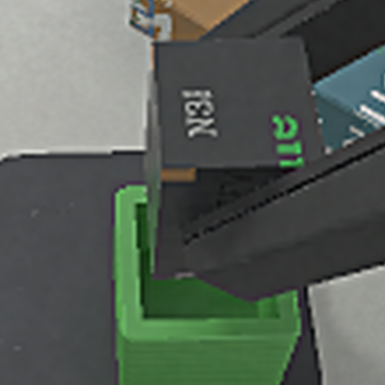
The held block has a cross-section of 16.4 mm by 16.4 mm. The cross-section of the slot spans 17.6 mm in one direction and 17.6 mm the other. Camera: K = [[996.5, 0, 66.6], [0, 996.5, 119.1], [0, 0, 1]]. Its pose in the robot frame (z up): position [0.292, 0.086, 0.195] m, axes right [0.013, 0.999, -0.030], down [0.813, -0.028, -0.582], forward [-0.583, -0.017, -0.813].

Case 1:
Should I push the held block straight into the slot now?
Yes. It's lined up and straight, so slide it straight in.
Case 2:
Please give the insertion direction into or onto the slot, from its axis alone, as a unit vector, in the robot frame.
[0.00, 0.00, -1.00]
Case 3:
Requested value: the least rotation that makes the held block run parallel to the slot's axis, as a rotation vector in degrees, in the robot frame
[0, -1, 0]
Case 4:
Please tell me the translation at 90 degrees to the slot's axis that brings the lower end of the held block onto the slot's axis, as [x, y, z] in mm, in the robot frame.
[-0.2, -0.3, 0.0]
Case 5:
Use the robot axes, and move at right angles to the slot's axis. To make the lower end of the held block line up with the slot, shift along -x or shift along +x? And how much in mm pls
0.2 mm -x
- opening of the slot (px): (204, 257)
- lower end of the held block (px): (213, 218)
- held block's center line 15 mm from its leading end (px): (226, 152)
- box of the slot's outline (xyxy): [134, 199, 279, 321]
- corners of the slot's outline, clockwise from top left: (134, 202), (262, 199), (279, 317), (141, 321)
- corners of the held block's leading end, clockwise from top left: (143, 164), (271, 160), (289, 276), (151, 280)
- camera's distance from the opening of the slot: 13.5 cm
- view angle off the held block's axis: 30 degrees
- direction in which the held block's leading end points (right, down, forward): [0.03, 0.57, 0.82]
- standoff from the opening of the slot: 10.9 mm
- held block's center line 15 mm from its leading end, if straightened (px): (225, 150)
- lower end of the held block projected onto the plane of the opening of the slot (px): (206, 259)
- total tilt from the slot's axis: 1 degree
